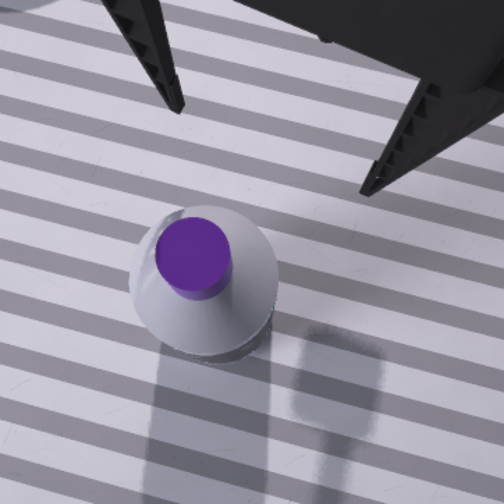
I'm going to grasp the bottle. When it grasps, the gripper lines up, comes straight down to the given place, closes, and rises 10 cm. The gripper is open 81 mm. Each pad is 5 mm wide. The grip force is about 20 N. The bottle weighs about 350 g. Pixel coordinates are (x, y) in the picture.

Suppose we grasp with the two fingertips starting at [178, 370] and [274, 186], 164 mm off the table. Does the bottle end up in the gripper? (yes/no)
no
